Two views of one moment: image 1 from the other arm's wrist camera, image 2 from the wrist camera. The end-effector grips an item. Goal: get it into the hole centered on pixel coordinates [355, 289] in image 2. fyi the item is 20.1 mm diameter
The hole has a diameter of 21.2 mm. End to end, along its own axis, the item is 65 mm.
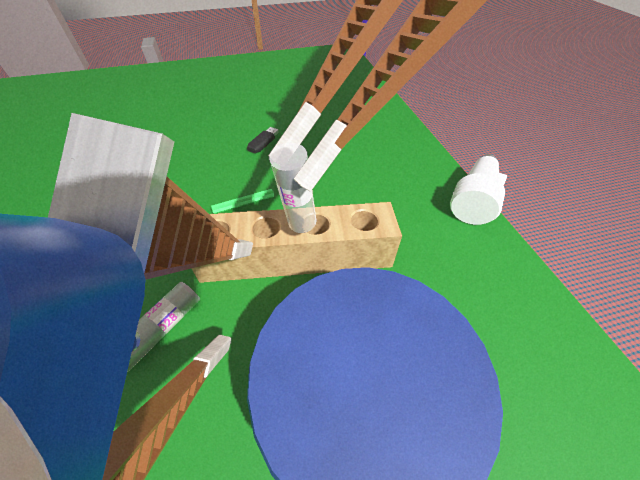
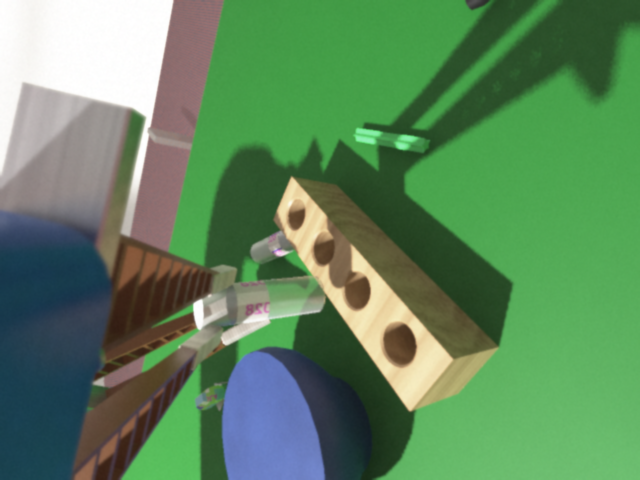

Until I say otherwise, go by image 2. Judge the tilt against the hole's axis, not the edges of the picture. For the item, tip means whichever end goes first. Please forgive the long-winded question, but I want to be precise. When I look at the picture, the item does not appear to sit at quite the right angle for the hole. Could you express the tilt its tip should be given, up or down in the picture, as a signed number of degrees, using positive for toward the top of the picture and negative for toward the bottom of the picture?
-4°

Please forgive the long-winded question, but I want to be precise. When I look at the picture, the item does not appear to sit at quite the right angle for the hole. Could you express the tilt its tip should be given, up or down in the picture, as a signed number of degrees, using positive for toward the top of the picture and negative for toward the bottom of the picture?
-4°

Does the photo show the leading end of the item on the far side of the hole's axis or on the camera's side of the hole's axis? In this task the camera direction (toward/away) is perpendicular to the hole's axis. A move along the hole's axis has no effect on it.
Far side

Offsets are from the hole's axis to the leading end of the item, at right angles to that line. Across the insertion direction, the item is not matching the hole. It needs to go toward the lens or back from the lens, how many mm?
Toward the lens, 15 mm.

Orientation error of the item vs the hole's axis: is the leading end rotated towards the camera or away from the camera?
Towards

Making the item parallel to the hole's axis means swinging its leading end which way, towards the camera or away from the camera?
Away

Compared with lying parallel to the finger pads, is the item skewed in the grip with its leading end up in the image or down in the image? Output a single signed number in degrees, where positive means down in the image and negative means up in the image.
-13
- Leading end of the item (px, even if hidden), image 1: (302, 221)
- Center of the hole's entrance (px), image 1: (315, 223)
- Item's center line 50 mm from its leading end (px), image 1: (292, 174)
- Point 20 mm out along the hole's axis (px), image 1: (315, 204)
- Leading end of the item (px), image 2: (317, 293)
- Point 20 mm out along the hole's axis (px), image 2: (328, 291)
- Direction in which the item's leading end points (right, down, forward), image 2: [0.87, -0.03, 0.50]
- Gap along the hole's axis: 15 mm
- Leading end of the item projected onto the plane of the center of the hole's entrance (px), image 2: (337, 292)
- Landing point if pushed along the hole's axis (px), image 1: (303, 235)
